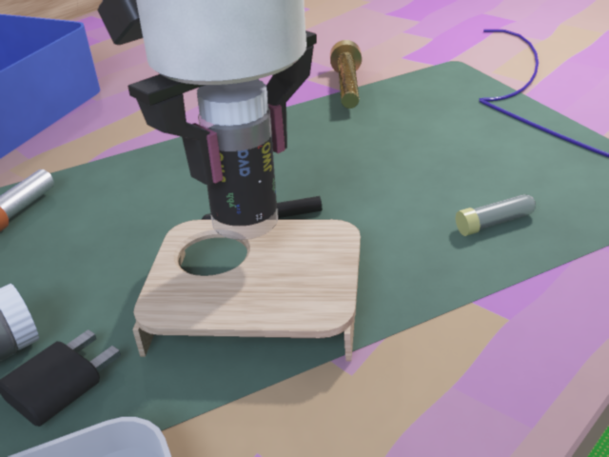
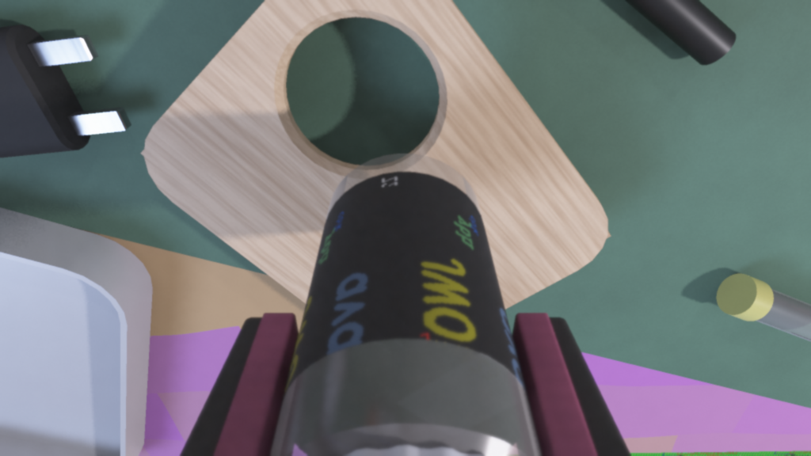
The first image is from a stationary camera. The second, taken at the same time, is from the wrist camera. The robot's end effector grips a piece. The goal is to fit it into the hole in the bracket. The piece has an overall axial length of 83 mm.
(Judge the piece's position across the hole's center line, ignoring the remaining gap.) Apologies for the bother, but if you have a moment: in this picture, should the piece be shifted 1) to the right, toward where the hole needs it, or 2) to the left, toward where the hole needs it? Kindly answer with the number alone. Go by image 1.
2
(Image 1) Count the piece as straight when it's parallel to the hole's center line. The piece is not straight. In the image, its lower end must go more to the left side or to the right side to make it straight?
right
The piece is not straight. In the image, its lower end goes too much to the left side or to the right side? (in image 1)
left
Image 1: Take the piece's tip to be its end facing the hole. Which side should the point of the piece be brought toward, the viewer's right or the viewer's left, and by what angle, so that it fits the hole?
The viewer's right, 2.1°
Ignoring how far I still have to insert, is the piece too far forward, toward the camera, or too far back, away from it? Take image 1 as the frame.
It's too far forward.
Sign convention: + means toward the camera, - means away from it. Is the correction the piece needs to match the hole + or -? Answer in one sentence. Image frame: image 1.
The correction is -.
